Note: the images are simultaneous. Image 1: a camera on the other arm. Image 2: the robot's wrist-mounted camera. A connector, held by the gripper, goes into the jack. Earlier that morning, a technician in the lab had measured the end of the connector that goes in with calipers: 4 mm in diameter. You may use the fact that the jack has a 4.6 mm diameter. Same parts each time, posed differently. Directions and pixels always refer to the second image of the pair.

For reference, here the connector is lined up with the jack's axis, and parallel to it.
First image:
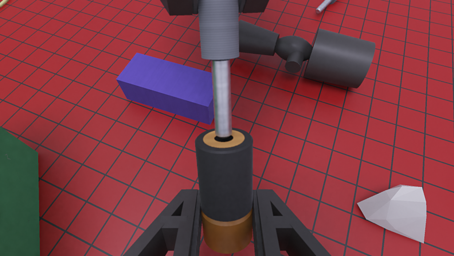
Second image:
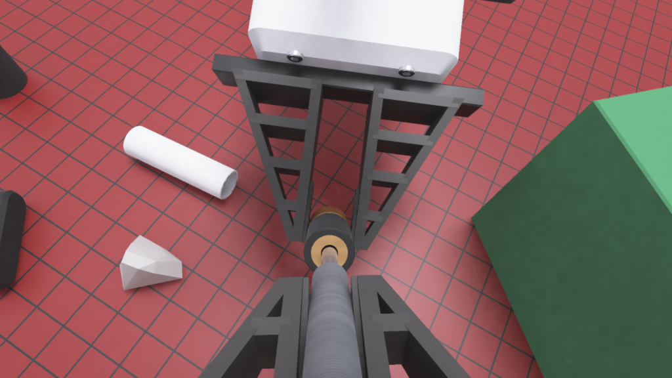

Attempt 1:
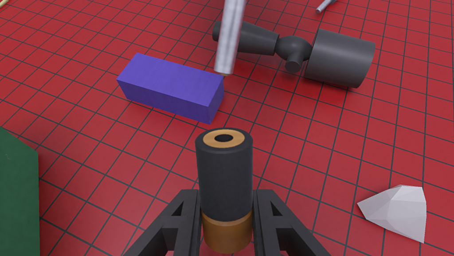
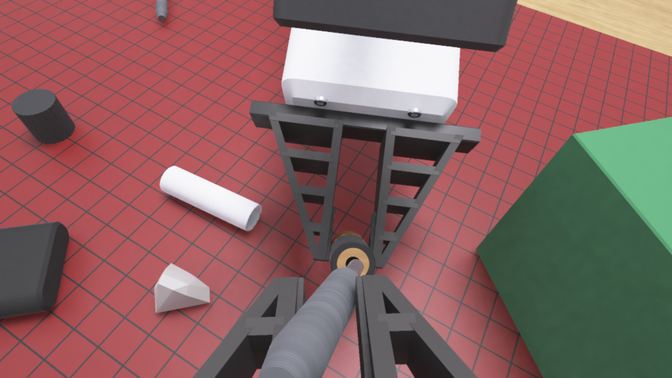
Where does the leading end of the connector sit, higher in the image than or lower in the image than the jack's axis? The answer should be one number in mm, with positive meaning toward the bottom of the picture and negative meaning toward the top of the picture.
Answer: -2
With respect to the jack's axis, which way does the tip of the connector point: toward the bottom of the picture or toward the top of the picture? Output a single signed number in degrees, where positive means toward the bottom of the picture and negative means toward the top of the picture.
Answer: -2
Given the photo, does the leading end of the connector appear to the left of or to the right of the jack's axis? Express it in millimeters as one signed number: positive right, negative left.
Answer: 0
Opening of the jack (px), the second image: [353, 263]
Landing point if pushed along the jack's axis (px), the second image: [352, 256]
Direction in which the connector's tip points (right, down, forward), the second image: [0.20, -0.03, 0.98]

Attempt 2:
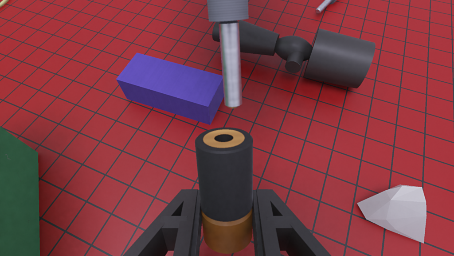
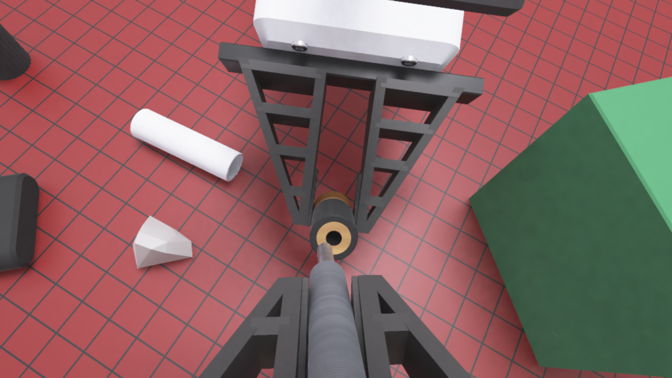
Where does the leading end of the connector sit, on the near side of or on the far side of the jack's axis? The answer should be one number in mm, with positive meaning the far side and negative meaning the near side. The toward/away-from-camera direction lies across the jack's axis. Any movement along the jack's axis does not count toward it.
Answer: 0
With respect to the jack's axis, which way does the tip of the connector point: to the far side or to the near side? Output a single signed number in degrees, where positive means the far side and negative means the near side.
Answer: 2
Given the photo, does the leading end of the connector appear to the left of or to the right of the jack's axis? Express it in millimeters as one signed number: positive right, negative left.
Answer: -3
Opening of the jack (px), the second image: [333, 238]
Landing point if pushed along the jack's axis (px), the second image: [324, 238]
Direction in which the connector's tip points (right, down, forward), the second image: [-0.06, -0.19, 0.98]

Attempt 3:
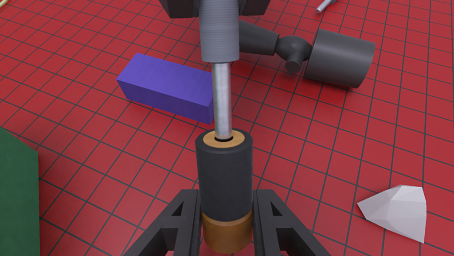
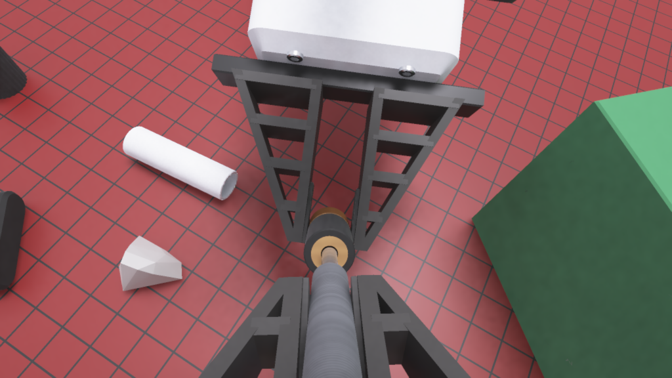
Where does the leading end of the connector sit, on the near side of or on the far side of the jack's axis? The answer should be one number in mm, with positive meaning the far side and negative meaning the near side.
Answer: 0
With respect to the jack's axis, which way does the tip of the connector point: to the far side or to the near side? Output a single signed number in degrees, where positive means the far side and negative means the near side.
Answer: 0
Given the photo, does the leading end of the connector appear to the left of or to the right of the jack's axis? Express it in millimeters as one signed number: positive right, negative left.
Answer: 0
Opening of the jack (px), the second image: [329, 253]
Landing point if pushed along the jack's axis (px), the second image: [329, 253]
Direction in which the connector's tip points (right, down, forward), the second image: [-0.02, -0.14, 0.99]

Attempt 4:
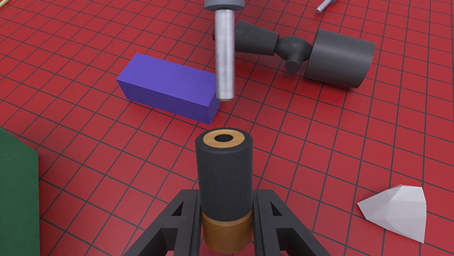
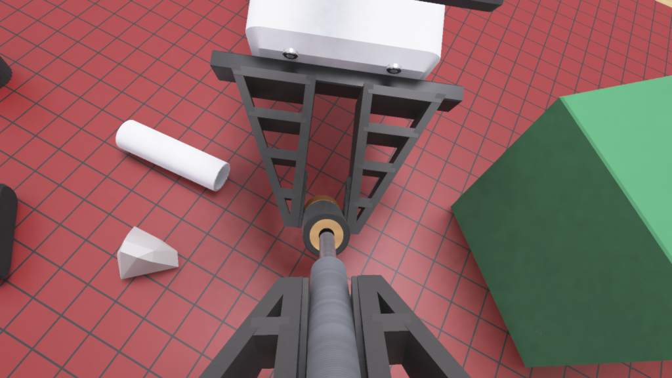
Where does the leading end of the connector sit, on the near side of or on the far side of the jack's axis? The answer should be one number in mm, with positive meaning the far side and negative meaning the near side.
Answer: -2
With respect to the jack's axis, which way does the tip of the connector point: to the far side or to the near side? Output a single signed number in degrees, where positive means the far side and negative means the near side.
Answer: -8
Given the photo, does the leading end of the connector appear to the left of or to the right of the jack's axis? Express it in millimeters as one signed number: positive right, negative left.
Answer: 0
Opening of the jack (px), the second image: [326, 235]
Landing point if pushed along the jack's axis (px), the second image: [324, 228]
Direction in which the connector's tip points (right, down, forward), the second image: [-0.04, -0.29, 0.95]
